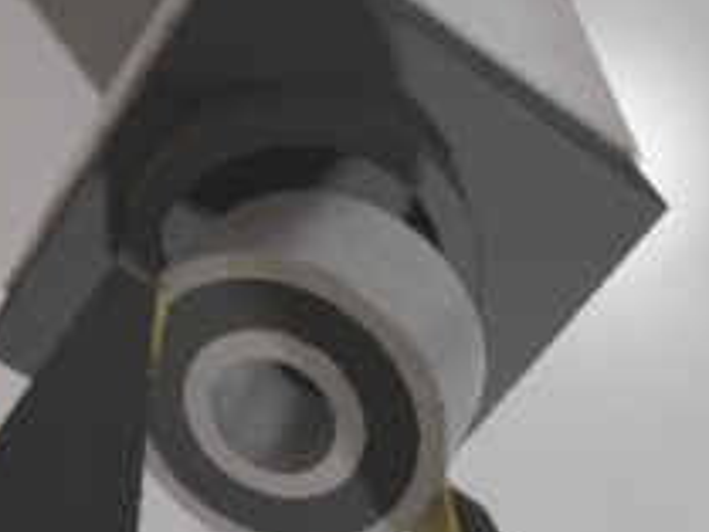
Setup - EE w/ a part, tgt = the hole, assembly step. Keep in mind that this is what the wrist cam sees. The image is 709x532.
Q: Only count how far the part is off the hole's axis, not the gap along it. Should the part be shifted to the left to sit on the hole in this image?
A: Yes
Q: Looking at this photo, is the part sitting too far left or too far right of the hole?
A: It's sitting too far right.
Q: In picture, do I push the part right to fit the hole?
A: No
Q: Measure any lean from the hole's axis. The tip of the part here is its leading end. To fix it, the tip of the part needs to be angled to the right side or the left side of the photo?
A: It needs to be angled to the left side.
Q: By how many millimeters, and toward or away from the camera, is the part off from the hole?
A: 1.2 mm toward the camera.
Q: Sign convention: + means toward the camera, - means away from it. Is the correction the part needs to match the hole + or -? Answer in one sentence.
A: The correction is -.
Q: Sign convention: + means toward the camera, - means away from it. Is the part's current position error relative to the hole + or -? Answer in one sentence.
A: The error is +.
